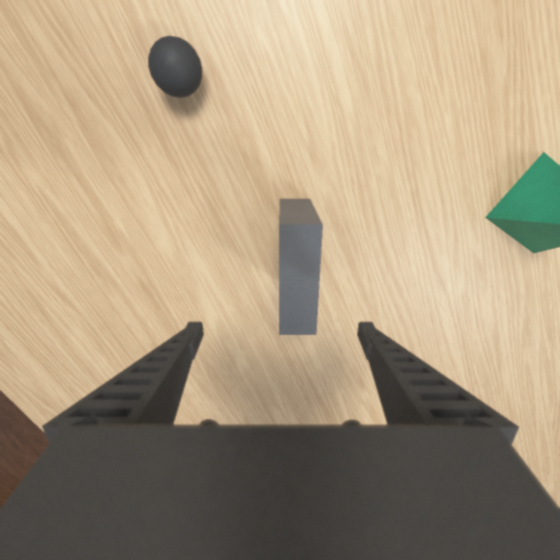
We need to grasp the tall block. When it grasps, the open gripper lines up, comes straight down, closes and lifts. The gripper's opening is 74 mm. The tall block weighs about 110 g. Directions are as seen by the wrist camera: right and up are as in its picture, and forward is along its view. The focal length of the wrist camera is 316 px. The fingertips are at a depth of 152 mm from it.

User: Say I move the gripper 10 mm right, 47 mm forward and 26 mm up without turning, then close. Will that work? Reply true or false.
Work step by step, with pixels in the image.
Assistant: Open fingertips: (238, 275) and (355, 275)
Their height above the table: 58 mm
Way in: clear.
The fingers overlap it by 21 mm from their tips.
Width at the pads: 22 mm
Once gripped, the pads press on it head-on.
Weight: about 110 g
Center of mass: (296, 259), 4 mm horizontally from the middle of where it's gripped
The pads can hold that.
Answer: true
